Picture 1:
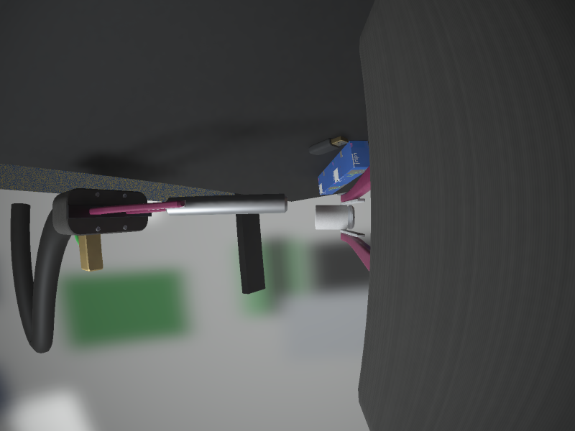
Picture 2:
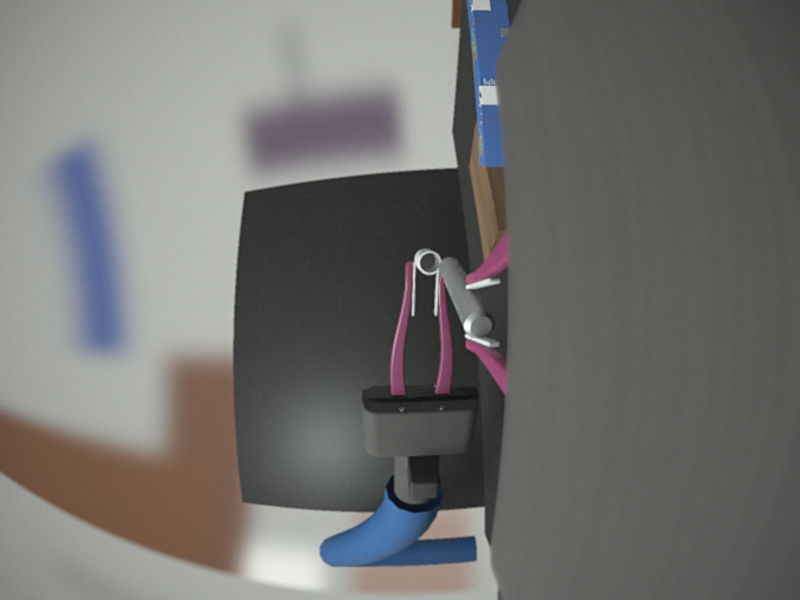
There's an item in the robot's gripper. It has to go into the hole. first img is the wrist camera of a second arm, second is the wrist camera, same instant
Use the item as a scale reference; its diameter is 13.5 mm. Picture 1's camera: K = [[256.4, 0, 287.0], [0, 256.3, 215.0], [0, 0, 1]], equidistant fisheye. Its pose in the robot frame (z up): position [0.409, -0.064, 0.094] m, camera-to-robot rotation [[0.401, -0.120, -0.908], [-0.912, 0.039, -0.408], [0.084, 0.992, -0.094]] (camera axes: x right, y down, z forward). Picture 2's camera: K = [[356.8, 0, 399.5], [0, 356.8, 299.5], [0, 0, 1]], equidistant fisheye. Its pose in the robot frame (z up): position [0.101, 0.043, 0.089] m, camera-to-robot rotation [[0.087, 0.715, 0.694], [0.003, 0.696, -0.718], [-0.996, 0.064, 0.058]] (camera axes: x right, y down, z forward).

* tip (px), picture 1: (287,203)
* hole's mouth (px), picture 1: (315,217)
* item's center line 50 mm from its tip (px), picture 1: (216,205)
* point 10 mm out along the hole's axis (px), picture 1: (301,217)
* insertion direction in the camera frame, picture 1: [0.99, 0.00, -0.15]
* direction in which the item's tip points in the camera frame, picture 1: [1.00, -0.02, 0.04]
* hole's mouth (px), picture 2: (429,262)
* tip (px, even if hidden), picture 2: (448,266)
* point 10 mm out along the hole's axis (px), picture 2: (431,264)
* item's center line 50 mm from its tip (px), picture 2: (463,294)
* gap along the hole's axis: 19.7 mm
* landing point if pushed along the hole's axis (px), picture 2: (443,263)
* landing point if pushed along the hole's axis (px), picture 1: (315,203)
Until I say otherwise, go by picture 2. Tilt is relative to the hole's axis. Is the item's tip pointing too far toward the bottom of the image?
No
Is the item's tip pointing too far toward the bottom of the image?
No
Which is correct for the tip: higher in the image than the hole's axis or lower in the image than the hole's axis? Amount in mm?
lower, 0.3 mm
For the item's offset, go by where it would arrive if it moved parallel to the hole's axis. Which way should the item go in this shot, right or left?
It should go left.
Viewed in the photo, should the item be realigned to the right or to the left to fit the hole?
Left
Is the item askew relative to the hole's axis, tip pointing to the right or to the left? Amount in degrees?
right, 1 degree
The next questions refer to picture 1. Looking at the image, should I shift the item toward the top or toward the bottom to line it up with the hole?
Shift it toward the bottom of the image.
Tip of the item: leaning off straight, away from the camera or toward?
Away
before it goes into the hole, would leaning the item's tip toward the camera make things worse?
no
